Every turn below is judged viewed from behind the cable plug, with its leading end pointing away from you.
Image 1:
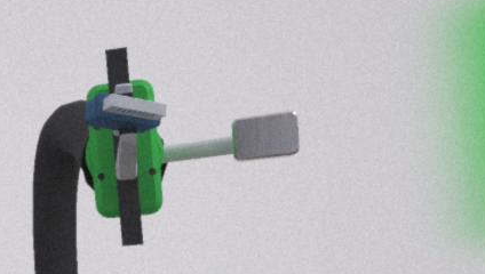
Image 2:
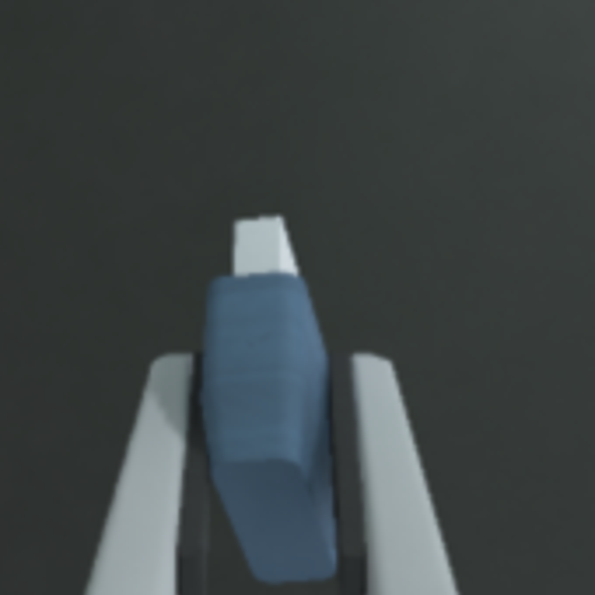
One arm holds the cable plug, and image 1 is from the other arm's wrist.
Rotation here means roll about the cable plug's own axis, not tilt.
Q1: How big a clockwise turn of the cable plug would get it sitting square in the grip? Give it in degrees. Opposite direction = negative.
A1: +10.8
